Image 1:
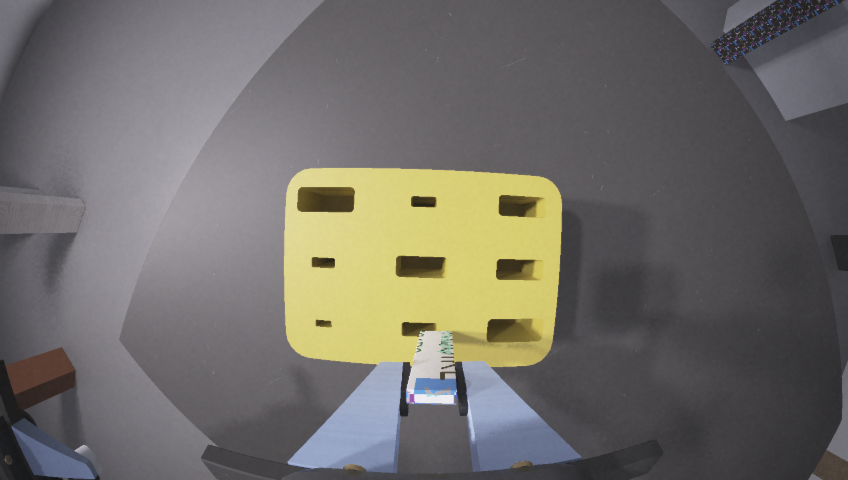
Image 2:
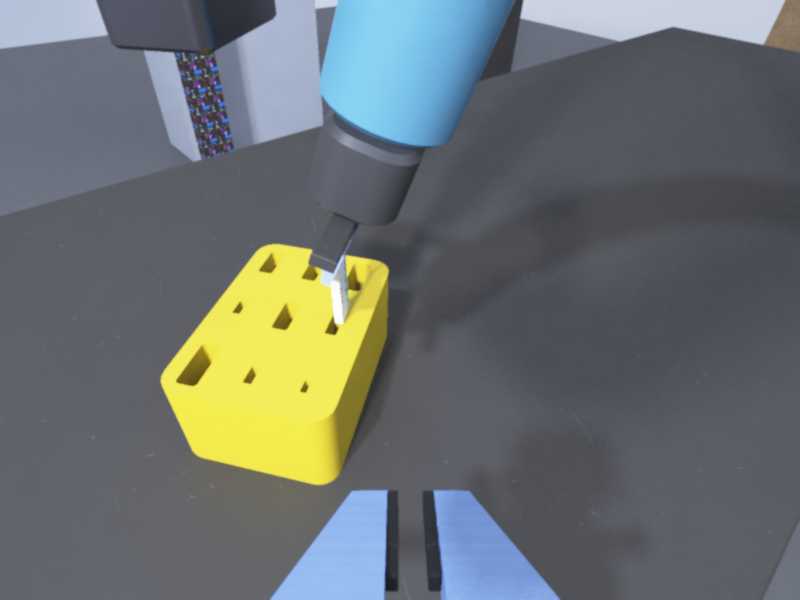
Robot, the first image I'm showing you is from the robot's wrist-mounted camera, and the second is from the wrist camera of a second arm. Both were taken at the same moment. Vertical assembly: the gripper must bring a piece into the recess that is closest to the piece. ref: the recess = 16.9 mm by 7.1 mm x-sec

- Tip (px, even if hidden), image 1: (436, 335)
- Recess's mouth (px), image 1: (419, 329)
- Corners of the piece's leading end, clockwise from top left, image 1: (421, 331), (451, 331), (450, 339), (421, 339)
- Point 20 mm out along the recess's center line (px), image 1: (418, 344)
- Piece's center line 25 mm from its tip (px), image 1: (434, 354)
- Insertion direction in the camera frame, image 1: [0.00, -0.02, 1.00]
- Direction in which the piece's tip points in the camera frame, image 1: [0.06, -0.02, 1.00]
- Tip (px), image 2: (342, 315)
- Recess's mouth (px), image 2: (334, 324)
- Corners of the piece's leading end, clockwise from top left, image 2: (342, 306), (348, 307), (342, 324), (335, 323)
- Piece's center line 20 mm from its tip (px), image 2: (340, 291)
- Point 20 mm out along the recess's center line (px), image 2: (332, 298)
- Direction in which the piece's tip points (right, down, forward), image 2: [-0.02, 0.71, 0.71]
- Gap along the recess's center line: 0.6 mm
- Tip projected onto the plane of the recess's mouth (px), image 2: (342, 316)
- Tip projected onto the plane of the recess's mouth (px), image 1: (436, 335)

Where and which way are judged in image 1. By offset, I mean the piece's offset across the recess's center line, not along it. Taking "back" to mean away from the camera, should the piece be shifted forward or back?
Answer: forward

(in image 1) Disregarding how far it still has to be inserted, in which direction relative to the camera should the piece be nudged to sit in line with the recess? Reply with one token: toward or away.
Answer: toward

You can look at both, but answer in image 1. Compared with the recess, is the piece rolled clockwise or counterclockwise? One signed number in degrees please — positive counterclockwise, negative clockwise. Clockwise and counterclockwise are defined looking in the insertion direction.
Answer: 2

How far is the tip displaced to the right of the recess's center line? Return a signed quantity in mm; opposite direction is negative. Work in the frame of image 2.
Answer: 5.0
